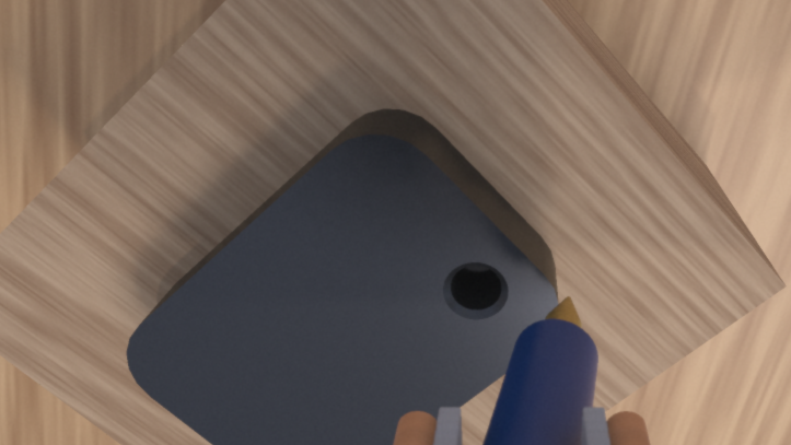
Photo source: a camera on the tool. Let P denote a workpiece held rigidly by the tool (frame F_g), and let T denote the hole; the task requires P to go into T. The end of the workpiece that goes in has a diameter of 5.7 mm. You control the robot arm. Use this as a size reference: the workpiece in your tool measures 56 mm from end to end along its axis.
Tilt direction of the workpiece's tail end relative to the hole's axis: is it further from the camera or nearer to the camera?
Nearer

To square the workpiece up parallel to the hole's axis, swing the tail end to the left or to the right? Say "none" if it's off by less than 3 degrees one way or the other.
Right

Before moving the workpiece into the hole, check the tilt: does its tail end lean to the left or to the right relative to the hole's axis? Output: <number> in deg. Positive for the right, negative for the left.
-9.2

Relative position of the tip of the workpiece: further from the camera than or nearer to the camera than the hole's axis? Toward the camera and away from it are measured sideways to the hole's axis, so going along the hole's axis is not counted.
Further

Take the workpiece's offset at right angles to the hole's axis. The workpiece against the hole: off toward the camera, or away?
away

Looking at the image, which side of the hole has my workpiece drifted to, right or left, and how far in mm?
Right, 15.2 mm

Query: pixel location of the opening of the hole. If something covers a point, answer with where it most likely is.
(475, 291)

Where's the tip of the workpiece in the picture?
(568, 298)

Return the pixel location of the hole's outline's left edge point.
(449, 291)

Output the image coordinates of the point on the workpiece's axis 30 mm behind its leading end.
(544, 409)

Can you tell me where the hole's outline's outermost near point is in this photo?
(475, 268)

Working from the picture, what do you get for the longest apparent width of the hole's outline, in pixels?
52 px

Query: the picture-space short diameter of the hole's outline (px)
45 px

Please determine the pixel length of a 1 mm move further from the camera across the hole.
5.3

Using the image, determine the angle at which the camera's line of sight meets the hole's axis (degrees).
29.9 degrees

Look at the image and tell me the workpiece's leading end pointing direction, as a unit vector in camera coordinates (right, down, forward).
[0.16, -0.33, 0.93]

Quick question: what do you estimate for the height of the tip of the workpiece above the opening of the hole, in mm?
1.1 mm

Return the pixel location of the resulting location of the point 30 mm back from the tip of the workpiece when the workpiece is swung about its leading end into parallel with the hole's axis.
(582, 419)

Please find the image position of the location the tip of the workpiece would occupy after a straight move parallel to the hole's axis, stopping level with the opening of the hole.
(568, 295)
